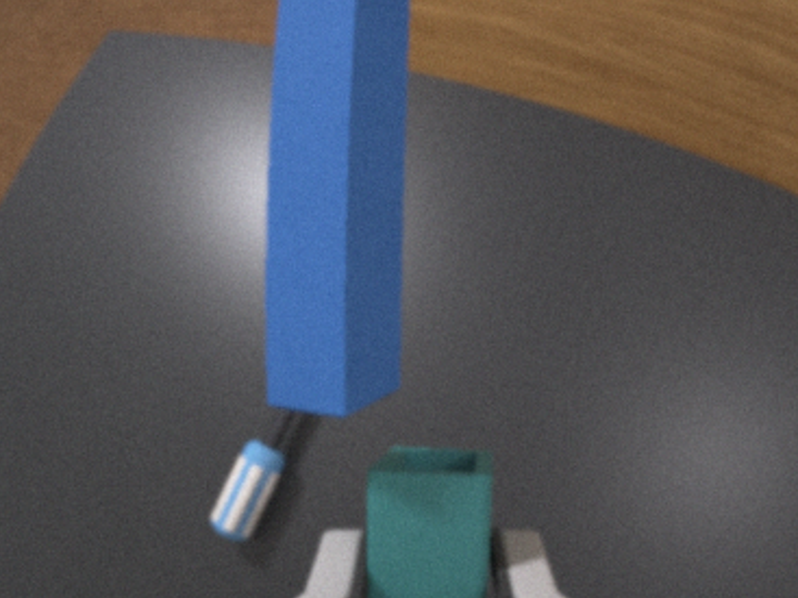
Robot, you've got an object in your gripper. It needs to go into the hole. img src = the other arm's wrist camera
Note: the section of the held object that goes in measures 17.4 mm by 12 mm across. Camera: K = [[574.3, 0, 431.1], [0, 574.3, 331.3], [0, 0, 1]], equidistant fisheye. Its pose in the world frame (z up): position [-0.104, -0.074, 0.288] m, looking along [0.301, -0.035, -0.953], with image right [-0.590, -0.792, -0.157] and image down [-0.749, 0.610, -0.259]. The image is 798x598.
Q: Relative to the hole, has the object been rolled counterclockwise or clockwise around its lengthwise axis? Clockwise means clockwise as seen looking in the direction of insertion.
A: clockwise
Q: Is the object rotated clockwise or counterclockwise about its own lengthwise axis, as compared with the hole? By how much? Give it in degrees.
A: clockwise, 14°
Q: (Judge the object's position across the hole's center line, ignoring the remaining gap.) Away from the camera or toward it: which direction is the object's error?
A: Toward the camera.
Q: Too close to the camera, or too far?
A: Too close.
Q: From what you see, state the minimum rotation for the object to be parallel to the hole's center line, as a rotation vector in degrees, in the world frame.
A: [6, 8, 2]
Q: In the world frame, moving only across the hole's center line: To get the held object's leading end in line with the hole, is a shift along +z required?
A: no
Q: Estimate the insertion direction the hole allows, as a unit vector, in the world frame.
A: [-0.75, 0.63, -0.21]
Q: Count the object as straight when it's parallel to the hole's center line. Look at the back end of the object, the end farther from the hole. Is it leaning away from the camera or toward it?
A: Toward it
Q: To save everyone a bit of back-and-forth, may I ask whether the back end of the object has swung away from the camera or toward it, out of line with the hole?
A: Toward
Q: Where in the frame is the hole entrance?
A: [436, 460]
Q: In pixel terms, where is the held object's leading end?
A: [337, 399]
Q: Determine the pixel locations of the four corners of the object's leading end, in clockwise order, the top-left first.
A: [273, 407], [333, 383], [395, 391], [343, 418]
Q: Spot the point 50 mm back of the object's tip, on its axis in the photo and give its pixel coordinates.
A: [345, 51]
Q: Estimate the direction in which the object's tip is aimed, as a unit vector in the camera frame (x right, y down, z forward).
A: [-0.02, 0.99, 0.14]
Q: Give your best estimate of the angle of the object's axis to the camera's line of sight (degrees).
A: 75°
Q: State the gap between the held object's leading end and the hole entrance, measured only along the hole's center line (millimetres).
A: 9.4 mm
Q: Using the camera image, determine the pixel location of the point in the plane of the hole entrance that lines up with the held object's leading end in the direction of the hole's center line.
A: [336, 463]
